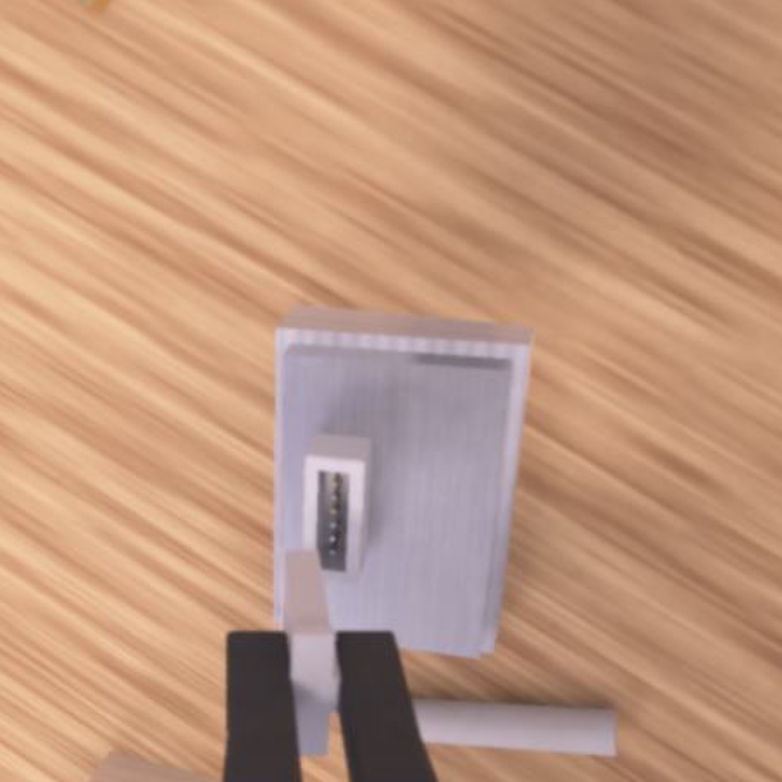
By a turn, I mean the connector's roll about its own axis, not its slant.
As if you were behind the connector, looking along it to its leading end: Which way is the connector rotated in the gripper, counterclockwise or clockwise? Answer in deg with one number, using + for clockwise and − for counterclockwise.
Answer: 0
